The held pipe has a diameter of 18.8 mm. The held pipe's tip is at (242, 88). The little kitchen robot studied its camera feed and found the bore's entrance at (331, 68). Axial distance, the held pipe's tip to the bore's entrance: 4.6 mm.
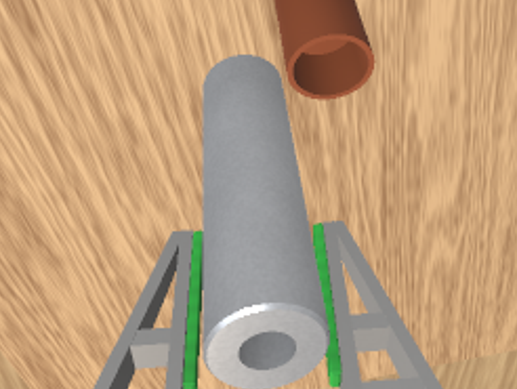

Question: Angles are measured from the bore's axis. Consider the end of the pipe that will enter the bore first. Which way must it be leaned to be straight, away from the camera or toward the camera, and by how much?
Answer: Toward the camera, 9°
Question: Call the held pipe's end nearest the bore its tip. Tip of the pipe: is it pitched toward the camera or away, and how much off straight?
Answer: Away, 9°
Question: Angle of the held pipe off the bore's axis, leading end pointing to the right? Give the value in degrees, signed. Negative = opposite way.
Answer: -1
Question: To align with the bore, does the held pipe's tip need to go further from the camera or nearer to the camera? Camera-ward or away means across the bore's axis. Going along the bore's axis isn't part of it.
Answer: further
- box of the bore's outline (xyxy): [293, 39, 368, 95]
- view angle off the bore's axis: 46°
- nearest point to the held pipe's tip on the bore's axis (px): (334, 82)
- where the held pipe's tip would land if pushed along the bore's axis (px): (241, 73)
